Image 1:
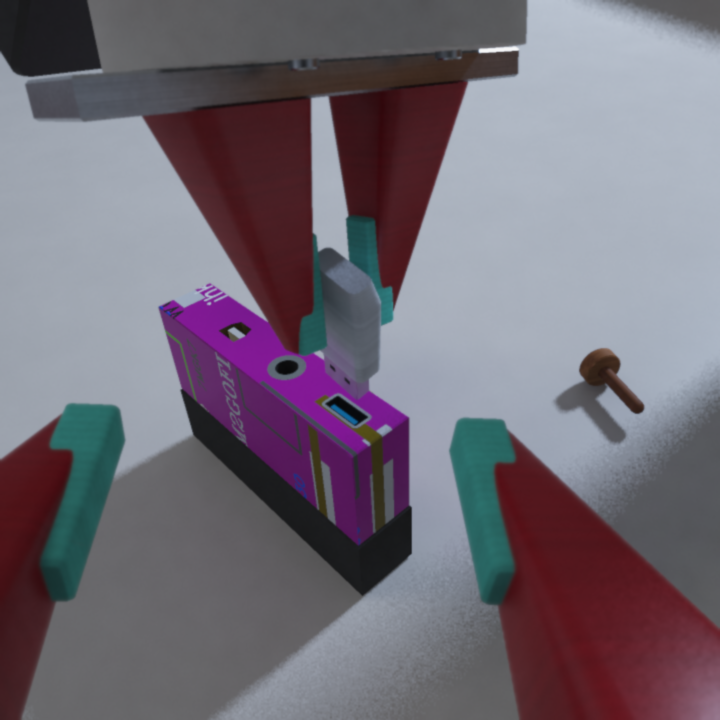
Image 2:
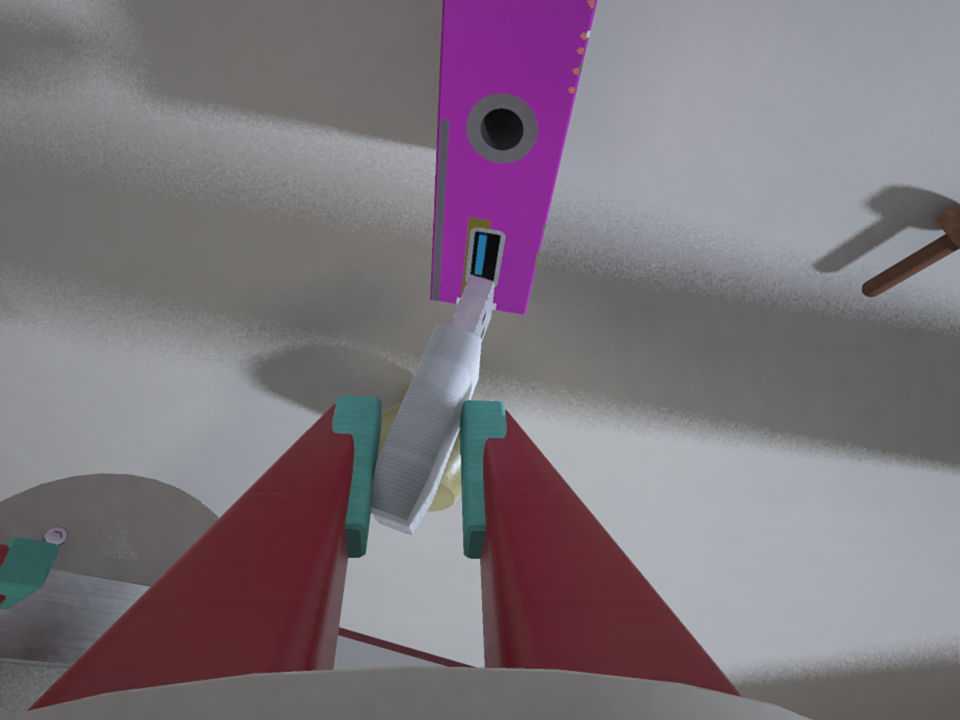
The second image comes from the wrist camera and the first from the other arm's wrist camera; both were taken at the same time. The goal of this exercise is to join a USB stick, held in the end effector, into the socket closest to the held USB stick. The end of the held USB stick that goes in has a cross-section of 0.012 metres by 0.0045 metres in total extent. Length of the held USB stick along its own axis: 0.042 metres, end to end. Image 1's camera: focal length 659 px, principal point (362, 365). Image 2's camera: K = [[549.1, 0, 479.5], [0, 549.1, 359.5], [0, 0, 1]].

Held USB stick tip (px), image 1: (347, 381)
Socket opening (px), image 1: (346, 410)
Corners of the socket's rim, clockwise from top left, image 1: (324, 403), (338, 395), (369, 417), (355, 426)
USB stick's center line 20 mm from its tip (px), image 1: (344, 334)
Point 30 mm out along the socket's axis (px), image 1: (338, 317)
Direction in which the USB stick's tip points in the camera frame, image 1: [0.01, 0.56, 0.83]
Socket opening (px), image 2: (484, 258)
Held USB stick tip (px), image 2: (481, 296)
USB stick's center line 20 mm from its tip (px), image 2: (443, 392)
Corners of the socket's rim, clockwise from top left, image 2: (474, 230), (501, 234), (493, 285), (469, 281)
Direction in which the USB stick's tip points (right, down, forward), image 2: [0.32, -0.84, 0.44]
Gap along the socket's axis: 10.0 mm
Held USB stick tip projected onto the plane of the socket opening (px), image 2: (487, 261)
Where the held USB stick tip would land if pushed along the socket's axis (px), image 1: (349, 410)
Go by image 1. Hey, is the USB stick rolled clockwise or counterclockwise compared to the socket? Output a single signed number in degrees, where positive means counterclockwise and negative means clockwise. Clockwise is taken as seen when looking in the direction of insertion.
1
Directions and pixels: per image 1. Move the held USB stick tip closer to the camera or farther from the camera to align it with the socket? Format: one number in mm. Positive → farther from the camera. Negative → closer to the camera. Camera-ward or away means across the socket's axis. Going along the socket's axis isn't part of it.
0.0
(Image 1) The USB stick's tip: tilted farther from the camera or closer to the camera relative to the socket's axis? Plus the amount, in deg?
17 degrees farther
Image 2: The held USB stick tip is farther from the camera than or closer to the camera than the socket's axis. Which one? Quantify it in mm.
0.5 mm farther
